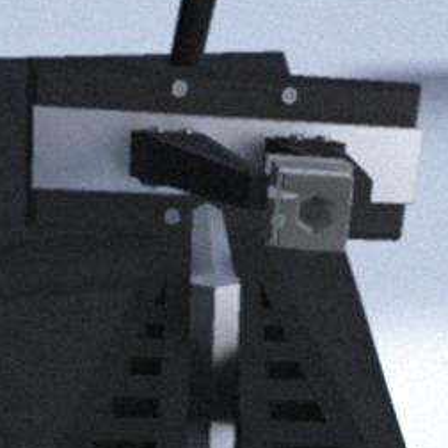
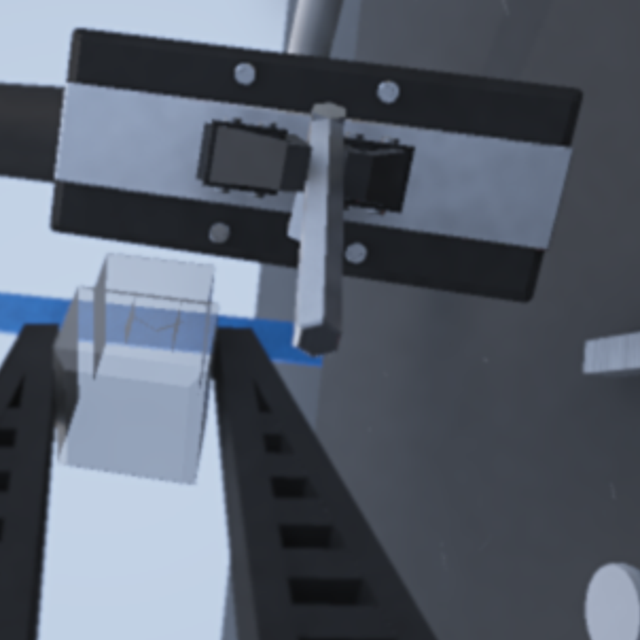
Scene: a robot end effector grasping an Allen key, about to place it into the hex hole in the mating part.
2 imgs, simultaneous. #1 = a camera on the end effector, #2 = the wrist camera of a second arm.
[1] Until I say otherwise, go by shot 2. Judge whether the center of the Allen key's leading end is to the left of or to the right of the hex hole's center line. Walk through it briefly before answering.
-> Tip at [317, 340], hex hole at [158, 305]
Gap along the axis ≈ 0.1 mm
Pushed straight in, it lands at [317, 341]
Its miss has a component of 162.7 px right
Scale that way ≈ 7.72 px/mm
Offset = 162.7 / 7.72 = 21.1 mm
Final answer: Right
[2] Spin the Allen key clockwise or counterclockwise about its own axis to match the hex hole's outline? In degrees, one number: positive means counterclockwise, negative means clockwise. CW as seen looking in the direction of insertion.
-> -2
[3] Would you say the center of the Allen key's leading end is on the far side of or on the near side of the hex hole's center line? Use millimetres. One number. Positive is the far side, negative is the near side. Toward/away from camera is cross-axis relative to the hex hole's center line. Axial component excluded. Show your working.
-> Shot 2: tip at [317, 340], hex hole at [158, 305]
Shot 1: tip at [207, 218], hex hole at [314, 213]
Let g be the gap along the axis, d the offset away from shot 2's camera, and s the offset to the right in shot 2
s ≈ 21.1 mm
In shot 2 it looks 1.0 mm out along the axis: 0.59 g - 0.8 d + 0.11 s = 1.0
In shot 1 it looks -13.0 mm out along the axis: 0.21 g + 0.7 d - 0.68 s = -13.0
Solving: g = 0.3 mm, d = 1.8 mm
Final answer: 1.8
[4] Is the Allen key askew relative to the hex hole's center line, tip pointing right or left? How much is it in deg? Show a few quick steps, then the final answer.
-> Tip at [317, 340]
50 mm back along its center line: [324, 162]
If it were straight, that would be at [326, 162]
The difference has a component of 1.6 px left
At about 6.0 px/mm, that's 1.6 / 6.0 = 0.3 mm
Its rear end leans asin(0.3 / 50) = 0° that way
Final answer: 0 degrees
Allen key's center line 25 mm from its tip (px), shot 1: [209, 243]
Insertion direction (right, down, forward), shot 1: [0.02, -0.25, 0.97]
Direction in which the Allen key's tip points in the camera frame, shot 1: [0.02, -0.25, 0.97]
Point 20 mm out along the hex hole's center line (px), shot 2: [179, 227]
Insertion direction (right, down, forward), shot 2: [-0.21, 0.63, -0.75]
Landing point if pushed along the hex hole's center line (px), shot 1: [207, 218]
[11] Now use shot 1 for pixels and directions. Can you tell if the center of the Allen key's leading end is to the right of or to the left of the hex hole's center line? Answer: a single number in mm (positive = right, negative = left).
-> -21.1
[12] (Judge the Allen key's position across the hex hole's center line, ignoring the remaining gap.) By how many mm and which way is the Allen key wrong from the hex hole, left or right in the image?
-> 21.1 mm left
